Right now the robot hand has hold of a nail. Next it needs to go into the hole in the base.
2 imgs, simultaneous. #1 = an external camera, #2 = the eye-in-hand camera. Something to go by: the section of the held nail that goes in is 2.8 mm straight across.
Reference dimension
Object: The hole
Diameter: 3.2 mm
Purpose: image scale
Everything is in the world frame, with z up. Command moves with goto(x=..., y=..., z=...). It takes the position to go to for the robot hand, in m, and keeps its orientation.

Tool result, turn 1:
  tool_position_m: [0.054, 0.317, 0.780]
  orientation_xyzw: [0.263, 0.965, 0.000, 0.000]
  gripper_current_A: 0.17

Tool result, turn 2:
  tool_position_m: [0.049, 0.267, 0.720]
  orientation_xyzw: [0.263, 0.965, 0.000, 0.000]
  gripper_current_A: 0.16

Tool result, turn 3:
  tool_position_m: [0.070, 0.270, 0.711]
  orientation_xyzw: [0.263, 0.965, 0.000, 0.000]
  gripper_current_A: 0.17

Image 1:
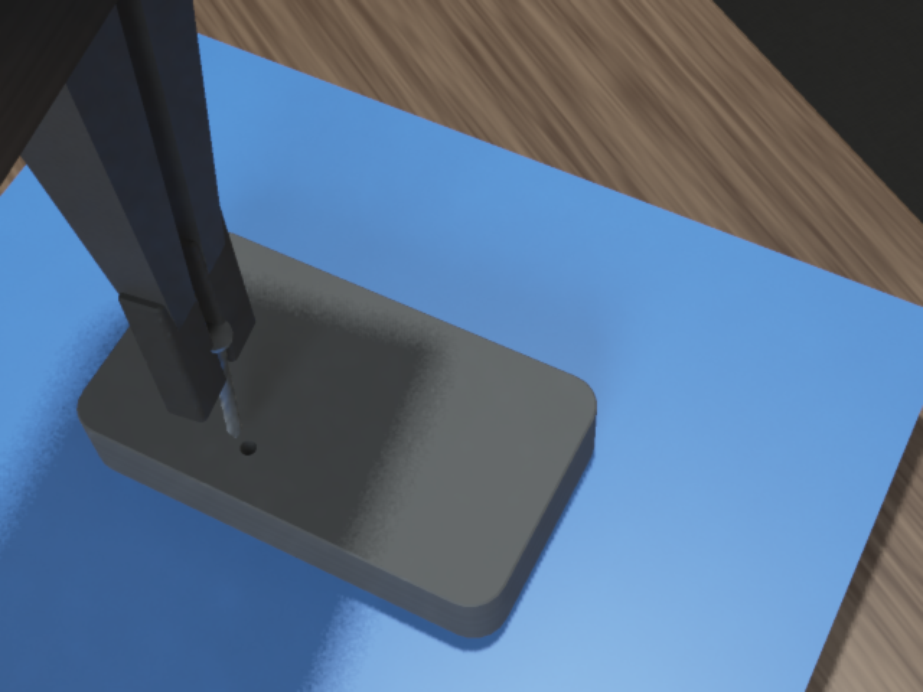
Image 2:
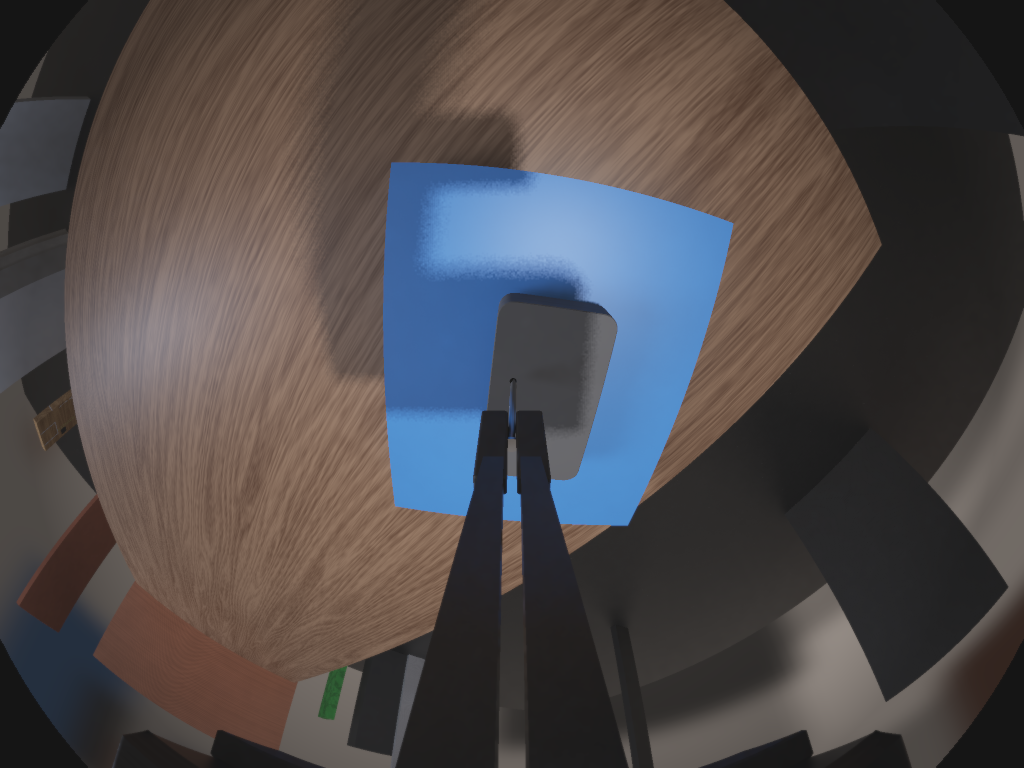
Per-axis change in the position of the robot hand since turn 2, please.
[0.021, 0.003, -0.009]
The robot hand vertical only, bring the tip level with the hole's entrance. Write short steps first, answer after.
Now at [0.070, 0.270, 0.711]
Move by [0.000, 0.000, -0.003]
x: 0.070 + 0.000 = 0.070
y: 0.270 + 0.000 = 0.270
z: 0.711 - 0.003 = 0.708
=> goto(x=0.070, y=0.270, z=0.708)
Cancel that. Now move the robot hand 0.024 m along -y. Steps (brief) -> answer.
Now at [0.070, 0.270, 0.711]
Move by [0.000, -0.024, 0.000]
x: 0.070 + 0.000 = 0.070
y: 0.270 - 0.024 = 0.246
z: 0.711 + 0.000 = 0.711
=> goto(x=0.070, y=0.246, z=0.711)
